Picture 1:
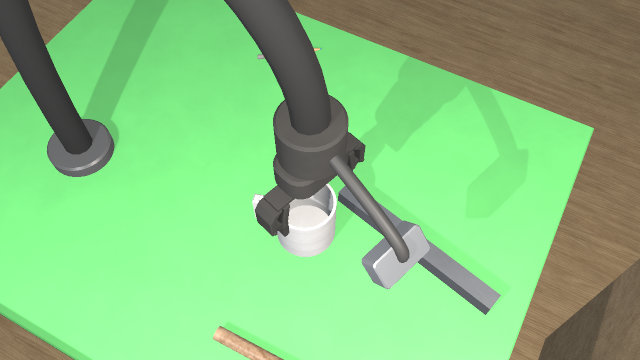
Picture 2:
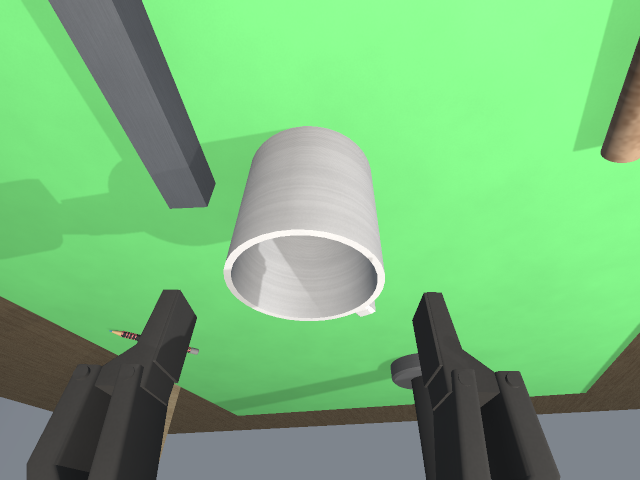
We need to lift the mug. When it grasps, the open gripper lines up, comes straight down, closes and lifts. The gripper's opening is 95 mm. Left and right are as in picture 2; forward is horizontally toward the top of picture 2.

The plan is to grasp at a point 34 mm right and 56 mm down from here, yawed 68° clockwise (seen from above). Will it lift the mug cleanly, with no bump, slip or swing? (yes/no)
no
